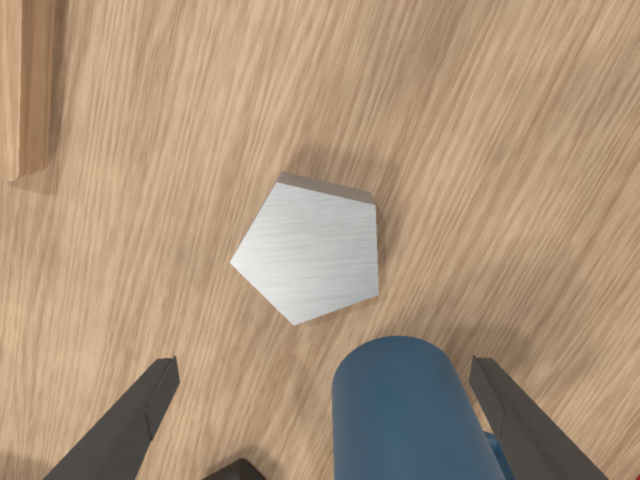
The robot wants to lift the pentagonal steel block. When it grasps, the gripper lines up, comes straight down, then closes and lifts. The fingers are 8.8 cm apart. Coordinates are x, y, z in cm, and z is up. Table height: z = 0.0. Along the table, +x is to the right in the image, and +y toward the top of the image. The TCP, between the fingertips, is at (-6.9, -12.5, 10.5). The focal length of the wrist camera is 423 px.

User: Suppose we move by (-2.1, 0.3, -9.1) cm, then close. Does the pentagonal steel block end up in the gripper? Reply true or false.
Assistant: false

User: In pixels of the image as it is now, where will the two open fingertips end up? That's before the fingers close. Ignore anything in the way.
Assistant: (194, 248) and (369, 247)

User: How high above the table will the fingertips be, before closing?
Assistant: 1.3 cm
